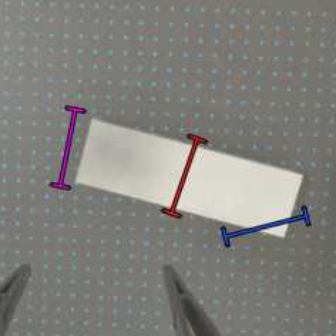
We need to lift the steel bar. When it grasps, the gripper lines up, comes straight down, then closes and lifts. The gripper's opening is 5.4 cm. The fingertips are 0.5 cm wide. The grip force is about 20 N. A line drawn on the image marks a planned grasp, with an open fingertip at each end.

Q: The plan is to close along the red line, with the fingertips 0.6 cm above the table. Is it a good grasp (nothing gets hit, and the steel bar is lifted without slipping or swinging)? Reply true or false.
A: true
